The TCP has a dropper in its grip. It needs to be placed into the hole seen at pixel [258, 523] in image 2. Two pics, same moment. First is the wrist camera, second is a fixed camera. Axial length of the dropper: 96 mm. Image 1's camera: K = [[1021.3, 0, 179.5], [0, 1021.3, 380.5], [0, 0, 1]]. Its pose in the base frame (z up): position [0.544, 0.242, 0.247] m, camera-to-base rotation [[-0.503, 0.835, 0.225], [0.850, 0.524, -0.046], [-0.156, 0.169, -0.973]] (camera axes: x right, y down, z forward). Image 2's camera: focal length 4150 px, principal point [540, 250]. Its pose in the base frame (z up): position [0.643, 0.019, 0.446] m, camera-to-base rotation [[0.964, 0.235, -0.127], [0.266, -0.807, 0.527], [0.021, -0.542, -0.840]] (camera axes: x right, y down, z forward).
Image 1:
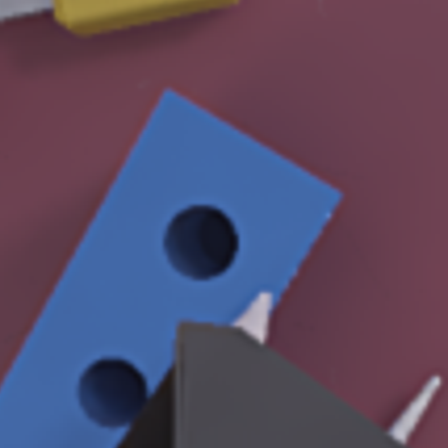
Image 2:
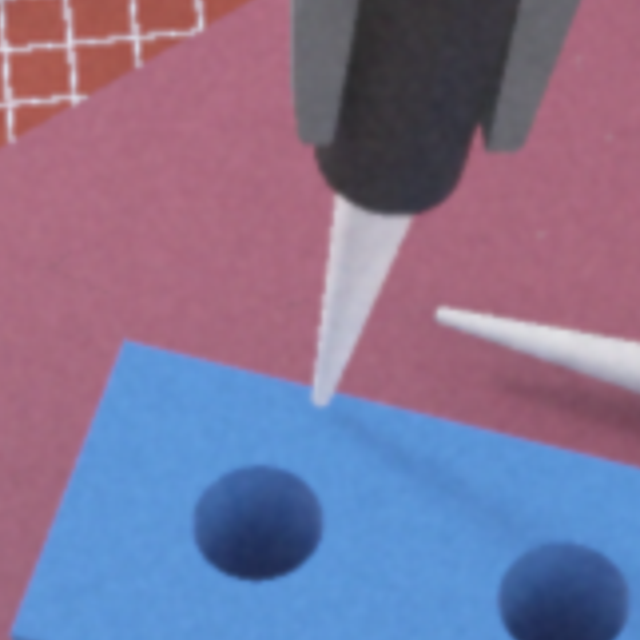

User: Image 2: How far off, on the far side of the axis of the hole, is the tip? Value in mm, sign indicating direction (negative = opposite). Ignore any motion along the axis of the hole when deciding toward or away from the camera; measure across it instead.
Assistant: 14.1
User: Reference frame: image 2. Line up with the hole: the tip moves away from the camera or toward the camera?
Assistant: Toward
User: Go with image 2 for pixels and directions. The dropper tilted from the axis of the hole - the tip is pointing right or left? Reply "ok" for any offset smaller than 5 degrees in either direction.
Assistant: Left
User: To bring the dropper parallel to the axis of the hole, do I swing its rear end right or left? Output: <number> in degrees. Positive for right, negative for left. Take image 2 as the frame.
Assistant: -9
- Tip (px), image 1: [265, 297]
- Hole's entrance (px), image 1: [201, 242]
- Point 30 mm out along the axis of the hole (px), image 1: [175, 249]
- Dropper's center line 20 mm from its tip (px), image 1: [251, 326]
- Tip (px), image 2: [320, 399]
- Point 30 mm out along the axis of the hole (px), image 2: [247, 379]
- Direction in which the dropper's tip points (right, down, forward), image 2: [-0.18, 0.53, 0.83]
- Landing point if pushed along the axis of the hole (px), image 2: [321, 406]
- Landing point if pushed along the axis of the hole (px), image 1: [266, 296]
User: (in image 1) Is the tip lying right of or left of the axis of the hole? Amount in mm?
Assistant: Right, 12.5 mm
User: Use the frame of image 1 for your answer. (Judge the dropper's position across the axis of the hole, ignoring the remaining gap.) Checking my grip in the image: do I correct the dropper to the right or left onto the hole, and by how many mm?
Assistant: Left, 12.5 mm
